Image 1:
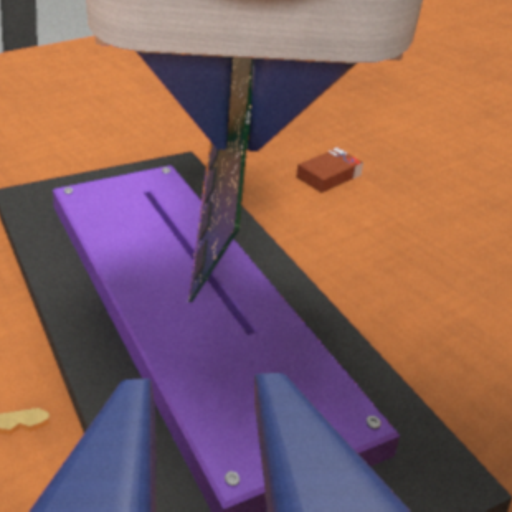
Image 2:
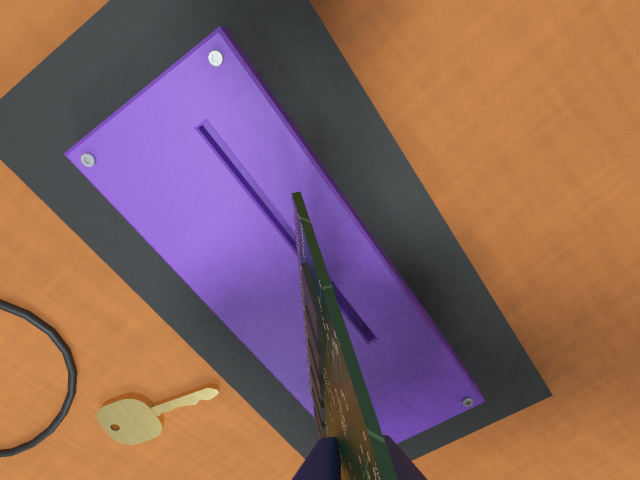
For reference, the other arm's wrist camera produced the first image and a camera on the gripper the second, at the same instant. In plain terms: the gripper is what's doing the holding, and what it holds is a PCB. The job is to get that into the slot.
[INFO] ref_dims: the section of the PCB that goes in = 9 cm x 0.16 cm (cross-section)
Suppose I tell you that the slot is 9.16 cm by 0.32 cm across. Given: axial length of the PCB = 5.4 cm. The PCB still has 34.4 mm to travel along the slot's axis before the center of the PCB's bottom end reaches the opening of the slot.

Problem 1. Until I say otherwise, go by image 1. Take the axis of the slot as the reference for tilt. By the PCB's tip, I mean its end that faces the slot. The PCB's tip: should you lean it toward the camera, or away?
toward
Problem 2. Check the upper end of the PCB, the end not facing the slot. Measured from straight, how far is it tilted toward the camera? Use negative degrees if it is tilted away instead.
26°
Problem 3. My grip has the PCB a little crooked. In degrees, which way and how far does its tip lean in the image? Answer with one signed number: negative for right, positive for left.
12°
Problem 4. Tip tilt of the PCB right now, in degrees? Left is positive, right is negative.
+12°
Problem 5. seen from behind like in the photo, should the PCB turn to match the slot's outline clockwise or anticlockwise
anticlockwise
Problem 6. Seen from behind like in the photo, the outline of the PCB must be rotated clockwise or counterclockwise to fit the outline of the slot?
counterclockwise
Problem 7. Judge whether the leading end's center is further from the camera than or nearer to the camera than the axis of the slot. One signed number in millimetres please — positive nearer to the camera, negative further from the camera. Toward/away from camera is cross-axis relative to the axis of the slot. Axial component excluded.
5.0
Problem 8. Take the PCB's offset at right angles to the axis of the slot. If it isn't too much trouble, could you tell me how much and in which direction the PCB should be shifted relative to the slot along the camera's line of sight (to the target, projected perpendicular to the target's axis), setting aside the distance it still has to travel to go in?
5.0 mm away from the camera
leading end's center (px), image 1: (205, 186)
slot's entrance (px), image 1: (192, 251)
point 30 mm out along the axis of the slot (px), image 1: (196, 187)
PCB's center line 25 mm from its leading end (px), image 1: (224, 150)
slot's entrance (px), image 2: (296, 245)
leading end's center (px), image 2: (306, 320)
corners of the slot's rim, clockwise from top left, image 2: (199, 130), (207, 123), (375, 337), (367, 341)
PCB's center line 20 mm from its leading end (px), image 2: (327, 396)
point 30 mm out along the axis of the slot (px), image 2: (292, 295)
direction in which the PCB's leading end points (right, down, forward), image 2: [-0.25, -0.74, 0.62]
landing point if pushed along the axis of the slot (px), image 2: (308, 258)
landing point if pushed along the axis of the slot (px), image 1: (199, 260)
